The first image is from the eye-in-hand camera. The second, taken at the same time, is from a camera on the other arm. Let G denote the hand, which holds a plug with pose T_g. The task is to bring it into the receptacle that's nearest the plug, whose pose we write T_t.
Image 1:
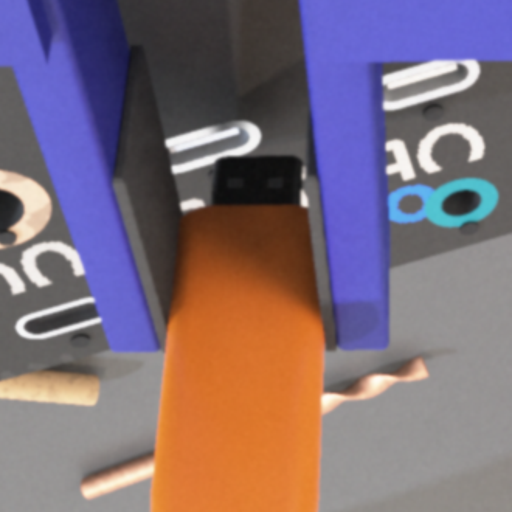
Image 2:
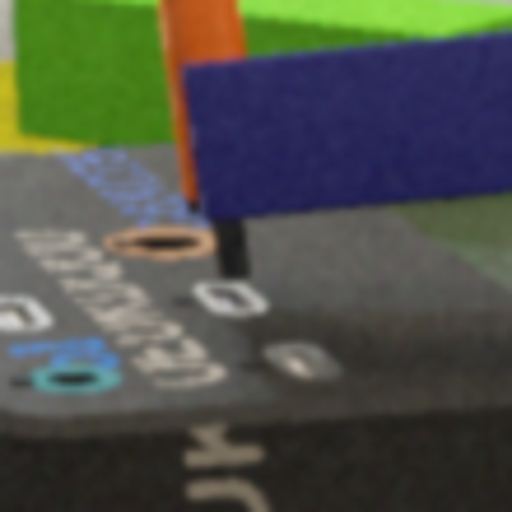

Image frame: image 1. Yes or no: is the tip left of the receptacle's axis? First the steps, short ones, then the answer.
Tip at x=258, y=161, receptacle at x=204, y=146
Gap along the axis ≈ 3.0 mm
Pushed straight in, it lands at x=254, y=137
Its miss has a component of 50.5 px right
Scale that way ≈ 10.73 px/mm
Offset = 50.5 / 10.73 = 4.7 mm
Answer: no
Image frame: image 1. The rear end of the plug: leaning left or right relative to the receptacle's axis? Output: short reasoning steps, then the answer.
Tip at x=258, y=161
30 mm back along its center line: x=238, y=459
If it were straight, that would be at x=307, y=439
The difference has a component of 71.9 px left
At about 12.44 px/mm, that's 71.9 / 12.44 = 5.8 mm
Its rear end leans asin(5.8 / 30) = 11° that way, so its tip points right
Answer: left
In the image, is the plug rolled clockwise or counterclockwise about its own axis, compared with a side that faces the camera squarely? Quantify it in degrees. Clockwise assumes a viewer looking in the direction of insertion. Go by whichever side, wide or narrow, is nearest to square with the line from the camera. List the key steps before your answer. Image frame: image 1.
Across its tip, its midline runs from x=214, y=162 to x=302, y=161
Square to the camera, that would run from x=214, y=158 to x=302, y=164
So it's rolled about 8° counterclockwise
Answer: counterclockwise, 8 deg
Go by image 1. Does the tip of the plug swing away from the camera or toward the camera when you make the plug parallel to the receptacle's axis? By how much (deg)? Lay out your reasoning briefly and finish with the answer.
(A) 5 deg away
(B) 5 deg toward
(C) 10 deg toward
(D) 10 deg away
If it were straight, the plug would be seen about 49° from end-on
It's seen about 54° from end-on
Its rear end leans 54 - 49 = 5° away from the camera, so its tip points toward the camera
Answer: A
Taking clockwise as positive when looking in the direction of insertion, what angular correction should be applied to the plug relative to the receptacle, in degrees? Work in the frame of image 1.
-11°
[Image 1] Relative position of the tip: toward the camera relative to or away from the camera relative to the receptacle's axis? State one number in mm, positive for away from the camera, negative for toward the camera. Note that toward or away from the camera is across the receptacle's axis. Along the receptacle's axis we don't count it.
-0.2
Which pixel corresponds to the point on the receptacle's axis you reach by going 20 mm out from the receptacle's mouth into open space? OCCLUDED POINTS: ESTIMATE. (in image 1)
x=230, y=319
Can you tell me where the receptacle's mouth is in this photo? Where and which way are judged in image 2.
x=229, y=298
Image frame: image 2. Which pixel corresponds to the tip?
x=234, y=278
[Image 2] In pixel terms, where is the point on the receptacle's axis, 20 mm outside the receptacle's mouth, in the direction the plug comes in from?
x=219, y=73
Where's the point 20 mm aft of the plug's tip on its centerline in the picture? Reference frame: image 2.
x=204, y=46
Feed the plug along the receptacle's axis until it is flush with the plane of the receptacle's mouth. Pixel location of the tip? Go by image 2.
x=236, y=312
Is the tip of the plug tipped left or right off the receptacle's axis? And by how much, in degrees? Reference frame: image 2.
right, 5 deg
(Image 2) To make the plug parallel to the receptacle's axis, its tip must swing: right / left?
left
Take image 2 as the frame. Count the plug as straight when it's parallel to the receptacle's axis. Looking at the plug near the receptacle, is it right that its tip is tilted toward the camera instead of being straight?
Yes
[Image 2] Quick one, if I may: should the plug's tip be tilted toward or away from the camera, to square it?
Away
